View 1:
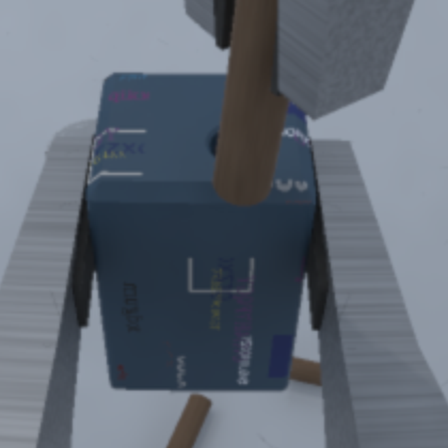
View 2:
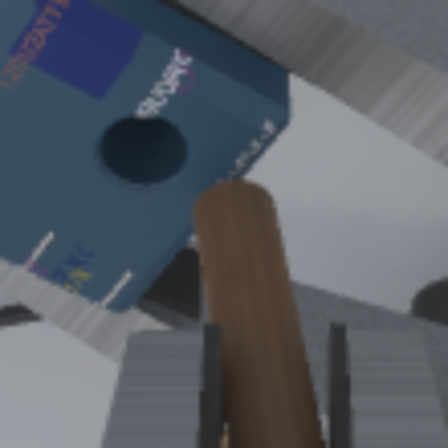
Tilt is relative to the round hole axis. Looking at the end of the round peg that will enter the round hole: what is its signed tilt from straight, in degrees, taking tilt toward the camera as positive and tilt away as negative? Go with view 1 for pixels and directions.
-6°
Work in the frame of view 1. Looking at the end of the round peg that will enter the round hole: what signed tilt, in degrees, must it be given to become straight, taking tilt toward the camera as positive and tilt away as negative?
6°
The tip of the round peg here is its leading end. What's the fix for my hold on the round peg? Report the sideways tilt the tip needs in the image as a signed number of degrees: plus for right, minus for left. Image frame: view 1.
4°
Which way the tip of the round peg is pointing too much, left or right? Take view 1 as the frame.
It points too much to the left.
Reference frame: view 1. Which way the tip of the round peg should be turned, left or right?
It should be turned to the right.
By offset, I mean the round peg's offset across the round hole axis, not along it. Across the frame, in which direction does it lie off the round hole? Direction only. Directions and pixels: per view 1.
right
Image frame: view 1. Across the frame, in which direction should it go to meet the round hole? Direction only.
left
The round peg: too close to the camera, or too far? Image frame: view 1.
Too close
